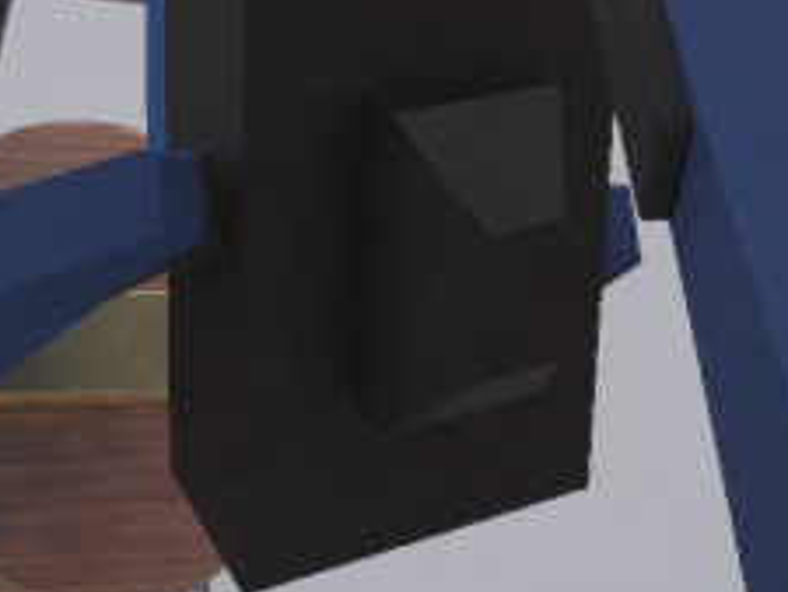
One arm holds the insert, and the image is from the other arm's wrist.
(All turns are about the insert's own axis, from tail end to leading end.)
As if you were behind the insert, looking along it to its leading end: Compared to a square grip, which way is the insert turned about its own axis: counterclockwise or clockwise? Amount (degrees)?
Clockwise, 13.7°
